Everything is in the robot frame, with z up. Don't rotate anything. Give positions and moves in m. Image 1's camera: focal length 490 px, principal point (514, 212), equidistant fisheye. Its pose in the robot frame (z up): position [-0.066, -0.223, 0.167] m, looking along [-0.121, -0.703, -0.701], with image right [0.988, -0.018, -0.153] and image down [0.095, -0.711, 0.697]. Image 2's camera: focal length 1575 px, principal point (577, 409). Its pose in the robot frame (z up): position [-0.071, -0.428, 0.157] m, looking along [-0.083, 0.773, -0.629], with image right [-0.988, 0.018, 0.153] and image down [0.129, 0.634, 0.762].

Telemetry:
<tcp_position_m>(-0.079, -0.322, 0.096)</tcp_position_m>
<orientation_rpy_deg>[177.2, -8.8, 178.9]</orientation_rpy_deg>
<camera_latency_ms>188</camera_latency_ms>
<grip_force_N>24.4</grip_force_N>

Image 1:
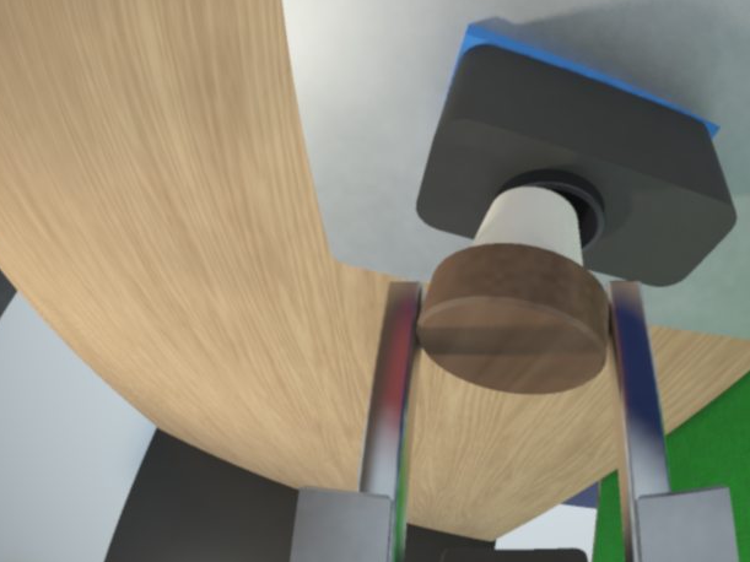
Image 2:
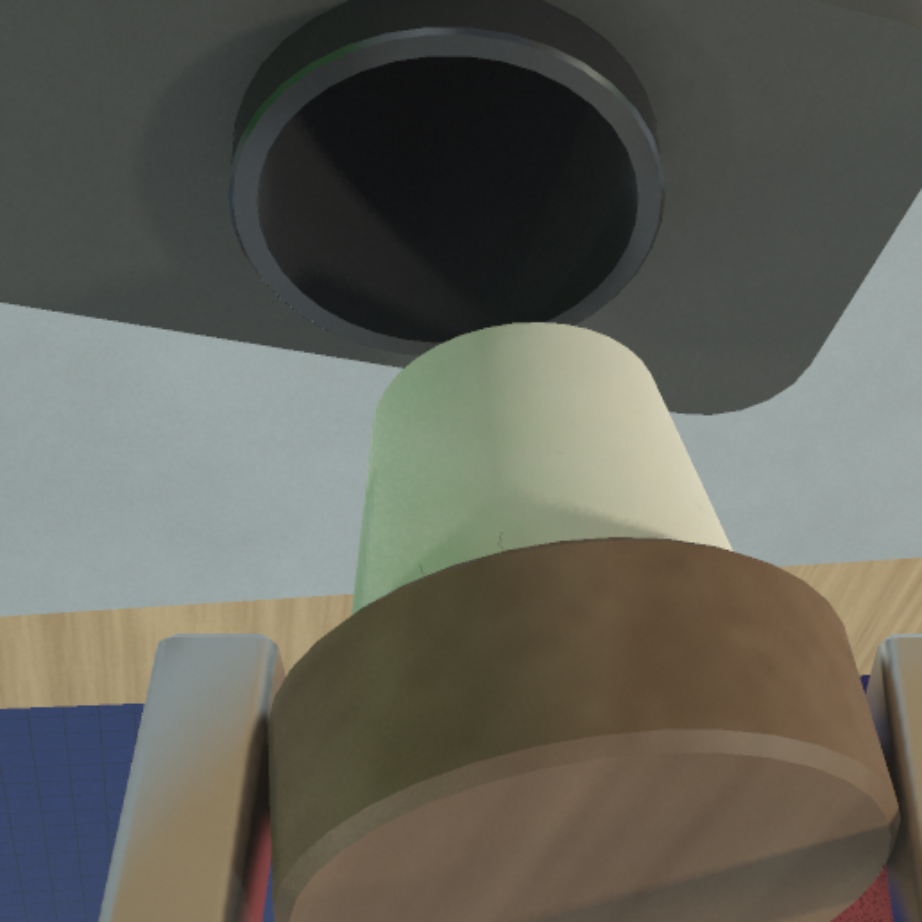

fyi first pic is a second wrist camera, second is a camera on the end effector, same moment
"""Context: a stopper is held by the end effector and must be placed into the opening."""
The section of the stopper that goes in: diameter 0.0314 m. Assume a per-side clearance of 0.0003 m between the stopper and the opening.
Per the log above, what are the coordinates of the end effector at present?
(-0.079, -0.322, 0.096)

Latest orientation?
[177.2, -8.8, 178.9]
